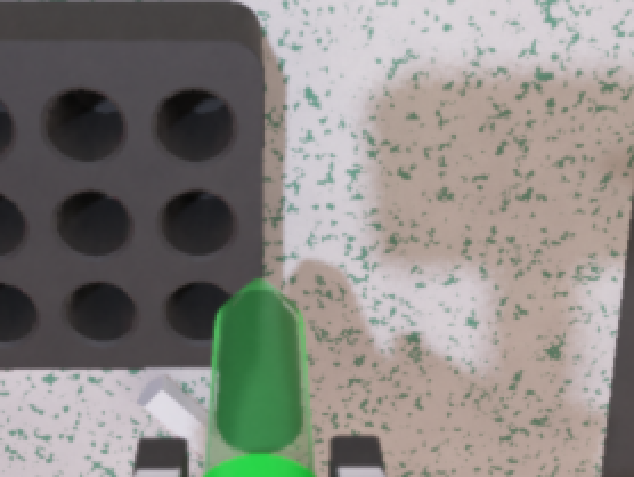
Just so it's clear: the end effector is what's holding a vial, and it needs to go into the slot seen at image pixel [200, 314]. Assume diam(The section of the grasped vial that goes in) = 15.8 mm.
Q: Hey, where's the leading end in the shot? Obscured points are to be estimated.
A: (259, 287)
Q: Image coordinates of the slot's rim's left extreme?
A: (165, 313)
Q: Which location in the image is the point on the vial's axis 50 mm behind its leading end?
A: (259, 464)
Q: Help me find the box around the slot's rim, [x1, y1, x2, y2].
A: [165, 284, 234, 342]
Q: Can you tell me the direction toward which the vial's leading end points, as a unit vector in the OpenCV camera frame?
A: [-0.01, -0.46, 0.89]
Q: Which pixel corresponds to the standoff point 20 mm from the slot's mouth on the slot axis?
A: (196, 363)
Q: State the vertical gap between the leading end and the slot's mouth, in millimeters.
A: 36.8 mm
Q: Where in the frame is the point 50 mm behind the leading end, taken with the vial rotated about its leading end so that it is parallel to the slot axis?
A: (265, 467)
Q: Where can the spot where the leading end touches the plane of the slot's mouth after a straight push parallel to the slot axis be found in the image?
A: (257, 202)
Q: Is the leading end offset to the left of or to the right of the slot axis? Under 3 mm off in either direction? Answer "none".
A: Right
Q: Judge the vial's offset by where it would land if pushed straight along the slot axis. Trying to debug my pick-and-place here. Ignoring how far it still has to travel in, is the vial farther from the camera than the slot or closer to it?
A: Closer
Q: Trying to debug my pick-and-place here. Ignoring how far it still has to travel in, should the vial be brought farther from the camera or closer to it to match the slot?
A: Farther
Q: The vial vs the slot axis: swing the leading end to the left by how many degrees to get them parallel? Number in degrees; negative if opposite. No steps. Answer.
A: 1
